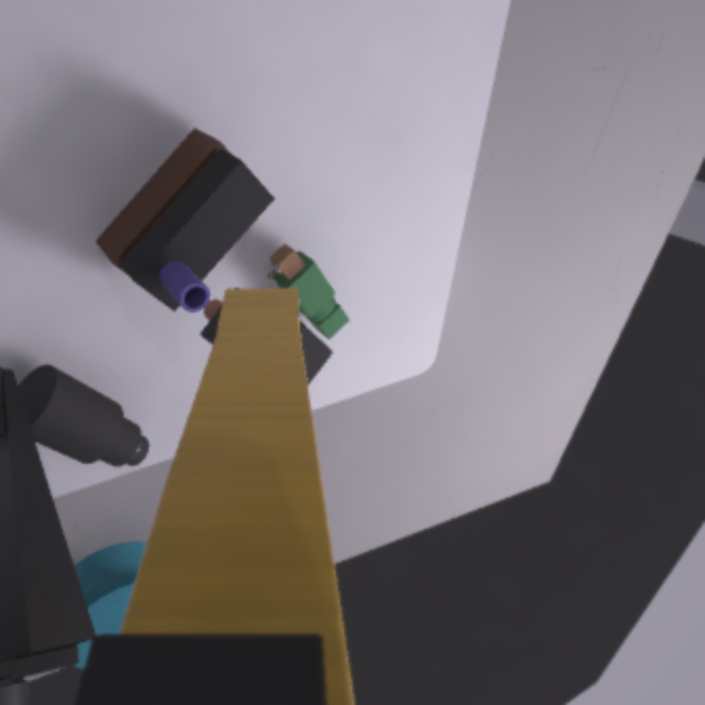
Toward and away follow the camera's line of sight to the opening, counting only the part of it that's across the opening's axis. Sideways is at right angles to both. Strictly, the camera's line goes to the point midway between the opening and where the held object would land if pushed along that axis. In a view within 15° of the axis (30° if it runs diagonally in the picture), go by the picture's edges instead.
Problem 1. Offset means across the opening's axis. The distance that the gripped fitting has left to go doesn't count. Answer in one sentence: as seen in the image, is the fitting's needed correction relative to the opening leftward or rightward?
Its needed correction is leftward.
